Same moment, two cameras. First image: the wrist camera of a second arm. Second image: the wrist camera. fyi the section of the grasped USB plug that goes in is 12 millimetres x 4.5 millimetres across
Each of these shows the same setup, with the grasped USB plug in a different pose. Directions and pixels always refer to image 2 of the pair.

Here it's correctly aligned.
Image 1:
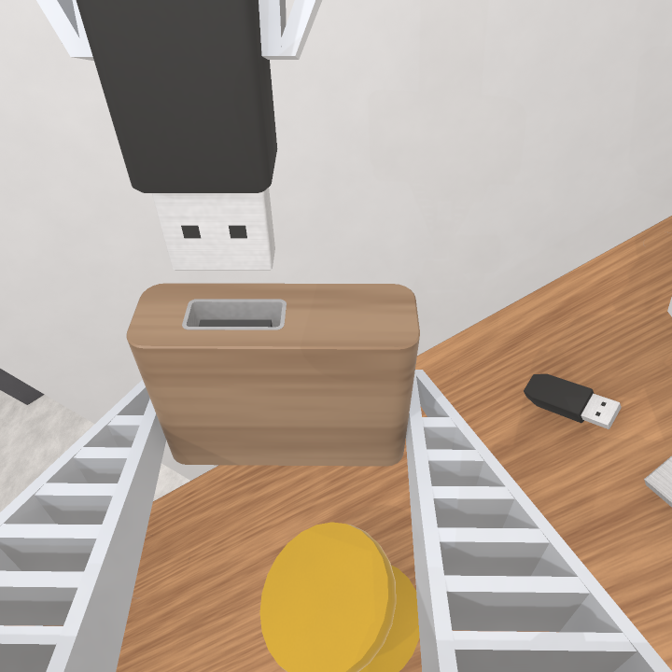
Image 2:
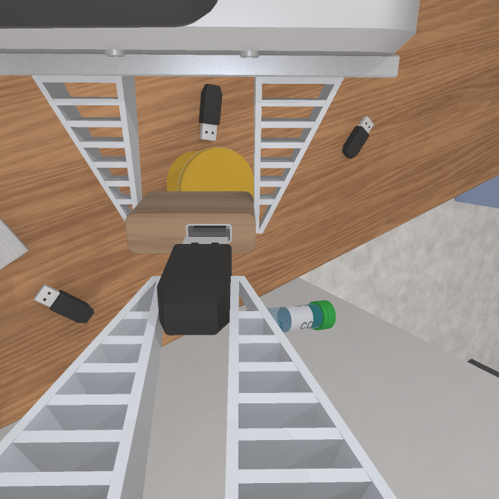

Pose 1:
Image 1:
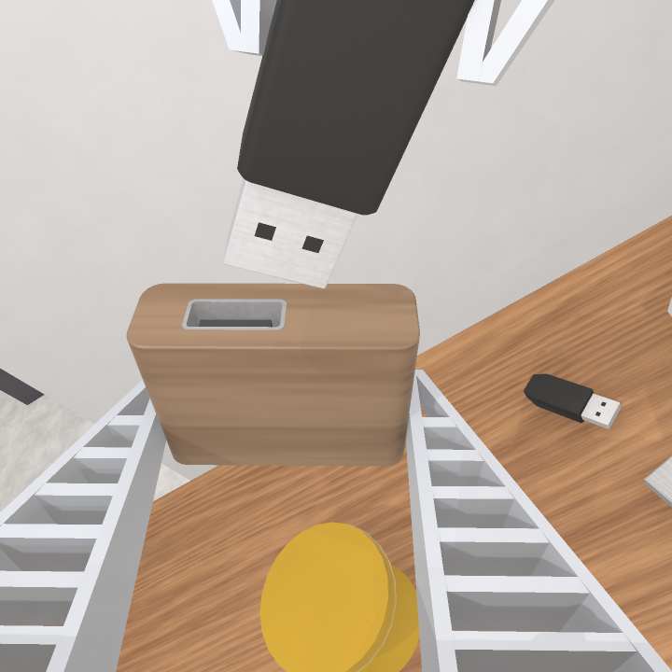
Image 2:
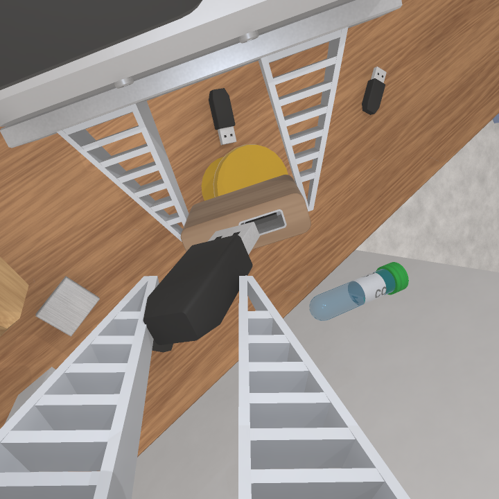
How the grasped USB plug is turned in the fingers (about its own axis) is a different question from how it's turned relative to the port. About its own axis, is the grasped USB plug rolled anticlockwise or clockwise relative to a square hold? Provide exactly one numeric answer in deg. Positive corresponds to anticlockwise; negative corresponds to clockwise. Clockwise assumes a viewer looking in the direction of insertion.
23
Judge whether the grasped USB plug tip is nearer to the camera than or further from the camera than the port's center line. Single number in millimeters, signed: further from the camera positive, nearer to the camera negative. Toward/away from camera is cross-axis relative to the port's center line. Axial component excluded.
-1.5
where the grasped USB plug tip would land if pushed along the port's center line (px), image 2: (237, 221)
